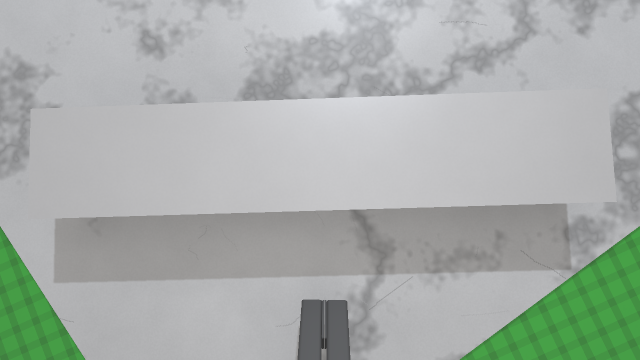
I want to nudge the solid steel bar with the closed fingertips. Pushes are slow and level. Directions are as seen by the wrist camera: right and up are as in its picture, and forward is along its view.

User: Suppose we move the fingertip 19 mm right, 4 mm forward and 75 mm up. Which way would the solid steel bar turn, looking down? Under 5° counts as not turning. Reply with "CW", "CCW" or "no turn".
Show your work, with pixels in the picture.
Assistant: The push goes from [324, 305] to [368, 123].
In the picture, it goes mostly up.
The center of mass is at [316, 158].
The push's line passes right of the center of mass.
Pushing up, right of the center of mass, turns it counterclockwise.
Answer: CCW
